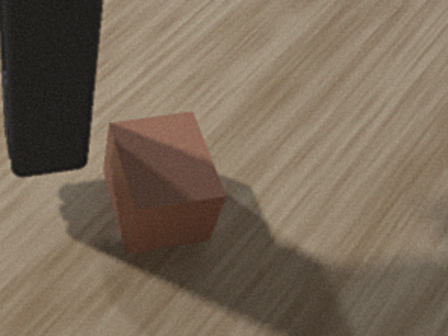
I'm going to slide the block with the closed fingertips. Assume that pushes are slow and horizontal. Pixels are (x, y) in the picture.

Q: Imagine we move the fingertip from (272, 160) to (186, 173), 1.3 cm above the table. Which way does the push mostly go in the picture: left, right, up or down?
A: left

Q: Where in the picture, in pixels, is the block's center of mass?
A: (159, 182)

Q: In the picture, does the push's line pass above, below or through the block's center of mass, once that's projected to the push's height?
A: Through it

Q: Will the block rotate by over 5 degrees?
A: No.
